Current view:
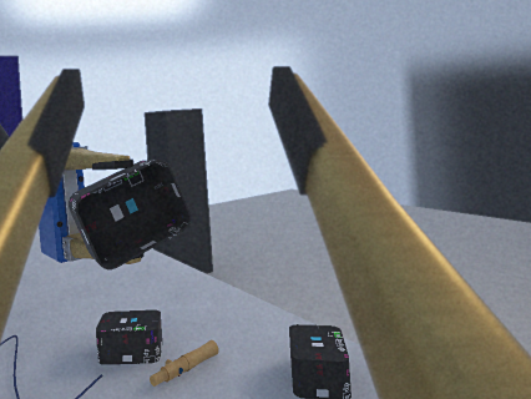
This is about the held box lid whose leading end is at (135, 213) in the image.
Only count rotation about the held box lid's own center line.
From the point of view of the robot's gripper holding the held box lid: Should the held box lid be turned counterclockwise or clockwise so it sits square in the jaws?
counterclockwise

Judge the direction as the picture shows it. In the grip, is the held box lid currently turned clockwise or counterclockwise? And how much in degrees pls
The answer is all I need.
counterclockwise, 18°

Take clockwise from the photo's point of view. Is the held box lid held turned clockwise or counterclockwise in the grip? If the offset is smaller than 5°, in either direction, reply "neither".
counterclockwise

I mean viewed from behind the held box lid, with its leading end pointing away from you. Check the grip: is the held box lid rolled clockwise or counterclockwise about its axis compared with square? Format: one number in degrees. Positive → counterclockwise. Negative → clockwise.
-18
